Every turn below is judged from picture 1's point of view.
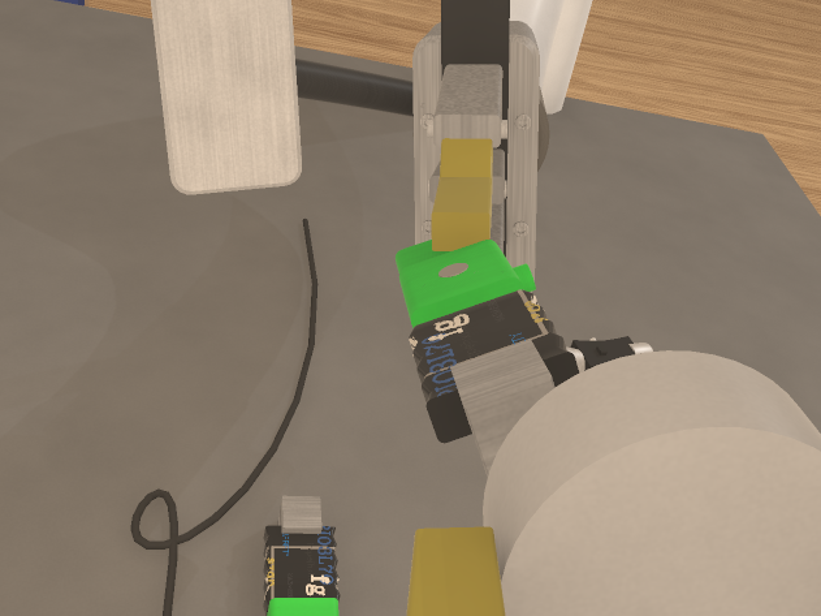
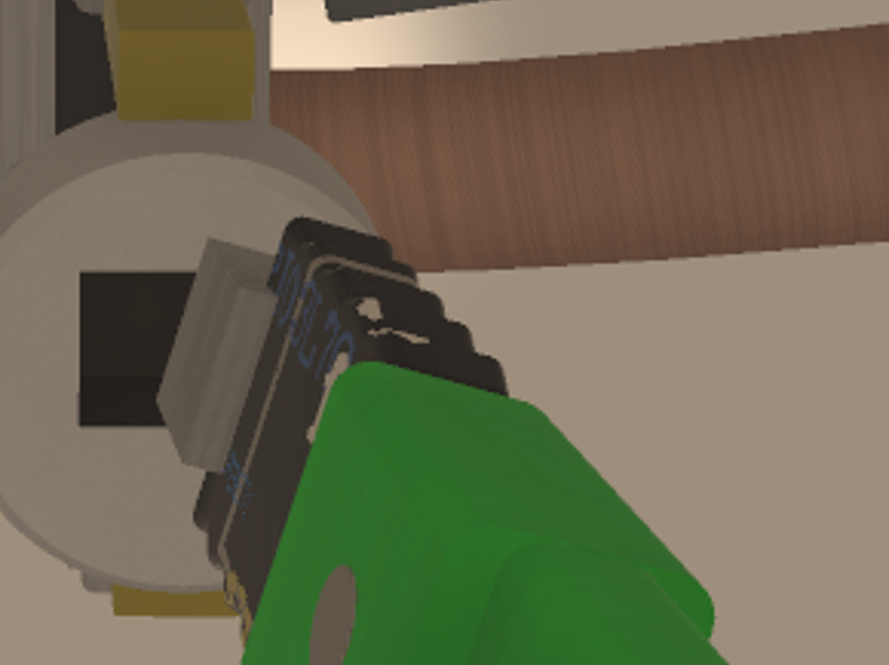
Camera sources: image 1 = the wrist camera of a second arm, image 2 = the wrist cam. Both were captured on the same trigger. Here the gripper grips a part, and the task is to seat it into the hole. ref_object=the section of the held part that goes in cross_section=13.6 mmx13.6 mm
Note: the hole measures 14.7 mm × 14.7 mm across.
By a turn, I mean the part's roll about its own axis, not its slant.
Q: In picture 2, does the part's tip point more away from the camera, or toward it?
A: away
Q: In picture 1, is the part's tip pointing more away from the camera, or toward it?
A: toward
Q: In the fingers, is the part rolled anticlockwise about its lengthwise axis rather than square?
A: yes
